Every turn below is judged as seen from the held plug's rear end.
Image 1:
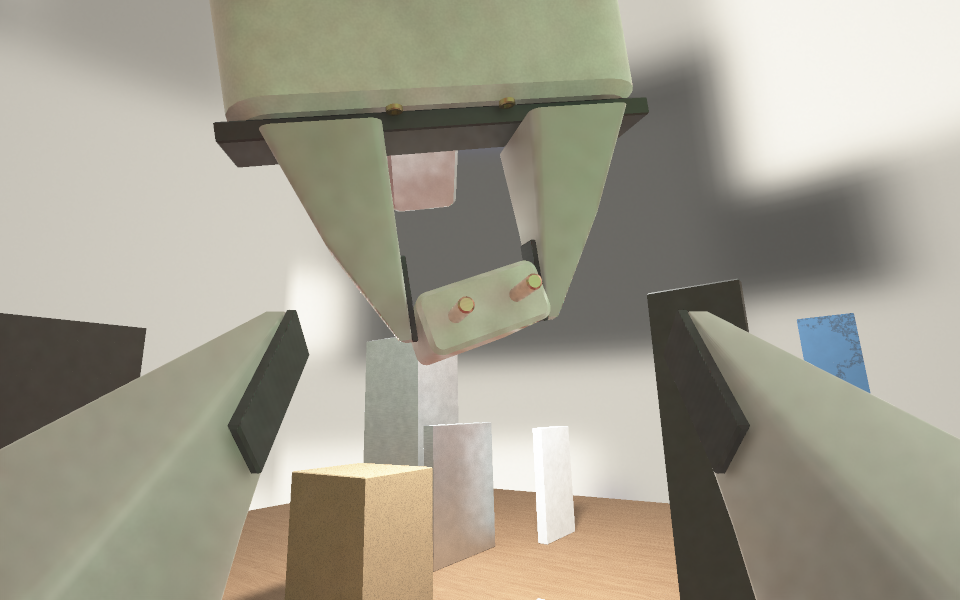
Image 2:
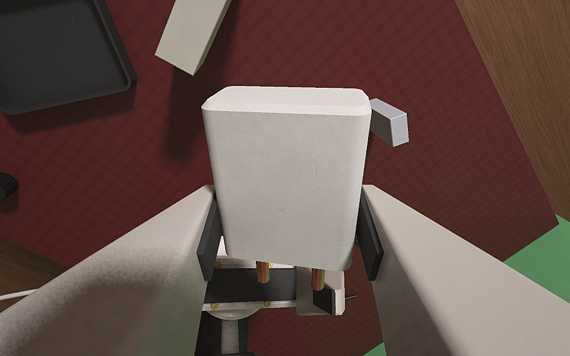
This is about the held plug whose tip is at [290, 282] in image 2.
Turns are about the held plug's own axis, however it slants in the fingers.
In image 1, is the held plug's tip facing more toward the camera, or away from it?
toward
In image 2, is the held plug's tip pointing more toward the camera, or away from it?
away
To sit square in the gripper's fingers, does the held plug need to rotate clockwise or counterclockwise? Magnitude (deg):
counterclockwise, 10 deg
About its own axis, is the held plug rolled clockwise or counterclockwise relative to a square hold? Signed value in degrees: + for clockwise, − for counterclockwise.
10
